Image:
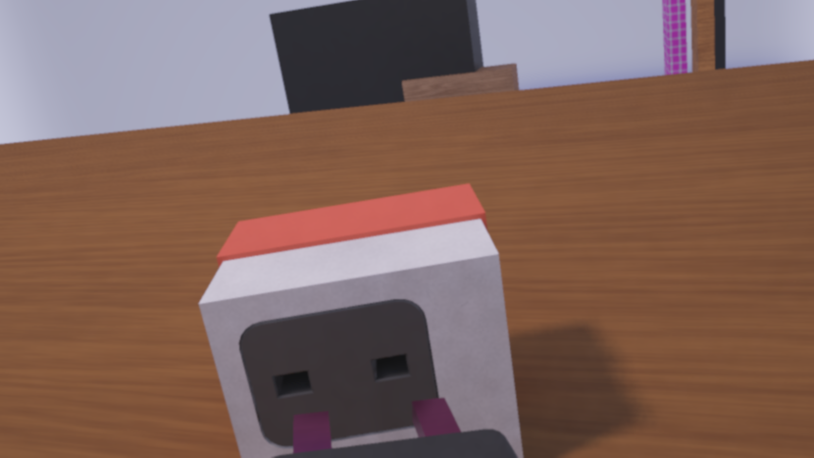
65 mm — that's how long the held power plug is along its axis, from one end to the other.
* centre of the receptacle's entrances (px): [341, 376]
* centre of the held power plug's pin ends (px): [370, 414]
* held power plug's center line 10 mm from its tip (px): [377, 444]
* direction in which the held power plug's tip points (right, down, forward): [-0.18, -0.12, 0.98]
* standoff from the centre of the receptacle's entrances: 2.0 cm
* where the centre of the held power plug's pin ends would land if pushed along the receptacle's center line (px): [370, 354]
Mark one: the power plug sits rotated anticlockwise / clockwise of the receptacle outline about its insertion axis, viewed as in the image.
clockwise
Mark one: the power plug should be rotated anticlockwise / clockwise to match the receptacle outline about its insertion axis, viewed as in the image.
anticlockwise
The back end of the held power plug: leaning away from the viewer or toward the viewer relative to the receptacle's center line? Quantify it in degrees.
9 deg toward
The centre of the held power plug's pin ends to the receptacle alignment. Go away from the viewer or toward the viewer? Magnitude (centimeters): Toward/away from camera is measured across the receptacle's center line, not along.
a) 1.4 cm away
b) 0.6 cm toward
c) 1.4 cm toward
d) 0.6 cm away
d
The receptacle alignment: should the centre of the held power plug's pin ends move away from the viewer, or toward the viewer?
away
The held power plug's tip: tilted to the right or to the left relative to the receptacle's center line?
left
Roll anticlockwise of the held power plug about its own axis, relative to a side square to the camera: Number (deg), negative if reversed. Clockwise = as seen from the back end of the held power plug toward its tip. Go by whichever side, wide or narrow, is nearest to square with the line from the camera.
-10
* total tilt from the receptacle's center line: 11 deg
